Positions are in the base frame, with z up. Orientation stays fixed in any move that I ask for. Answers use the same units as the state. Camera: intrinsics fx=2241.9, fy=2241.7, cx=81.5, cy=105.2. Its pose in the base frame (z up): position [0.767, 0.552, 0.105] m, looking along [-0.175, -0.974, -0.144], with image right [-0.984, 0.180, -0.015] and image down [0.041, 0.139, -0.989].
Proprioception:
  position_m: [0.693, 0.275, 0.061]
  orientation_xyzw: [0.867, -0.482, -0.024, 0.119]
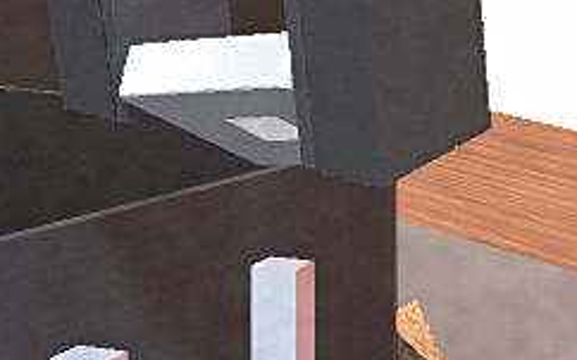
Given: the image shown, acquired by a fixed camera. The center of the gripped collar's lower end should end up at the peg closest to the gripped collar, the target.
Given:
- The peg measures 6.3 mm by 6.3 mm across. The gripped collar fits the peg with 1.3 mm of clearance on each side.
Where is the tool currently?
[0.693, 0.275, 0.061]
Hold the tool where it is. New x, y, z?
[0.693, 0.275, 0.061]
